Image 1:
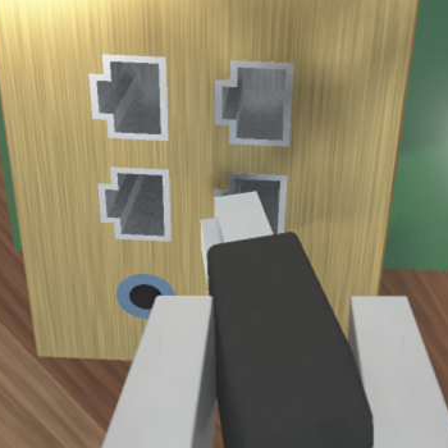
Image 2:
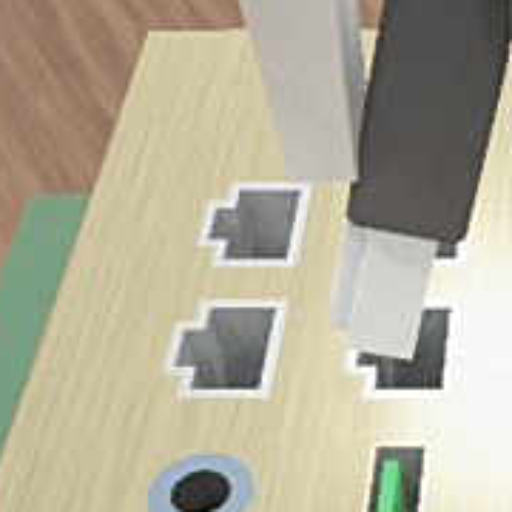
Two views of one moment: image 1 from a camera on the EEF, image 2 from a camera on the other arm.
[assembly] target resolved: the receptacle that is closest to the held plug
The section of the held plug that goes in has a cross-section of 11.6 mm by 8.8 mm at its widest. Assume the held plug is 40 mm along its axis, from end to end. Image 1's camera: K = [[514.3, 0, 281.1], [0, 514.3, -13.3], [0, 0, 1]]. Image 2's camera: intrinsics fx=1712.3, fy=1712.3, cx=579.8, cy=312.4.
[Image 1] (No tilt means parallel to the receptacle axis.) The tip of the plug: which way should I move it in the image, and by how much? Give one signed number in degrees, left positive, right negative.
-13.3°
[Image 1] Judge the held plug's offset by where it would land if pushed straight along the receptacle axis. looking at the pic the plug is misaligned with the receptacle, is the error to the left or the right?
to the left
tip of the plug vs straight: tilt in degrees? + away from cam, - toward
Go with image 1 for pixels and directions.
+14.1°
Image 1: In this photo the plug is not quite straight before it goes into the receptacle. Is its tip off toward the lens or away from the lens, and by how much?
Away from the lens, 14.1°
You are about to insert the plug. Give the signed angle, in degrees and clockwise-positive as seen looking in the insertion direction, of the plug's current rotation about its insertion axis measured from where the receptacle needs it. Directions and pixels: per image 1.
-2.6°
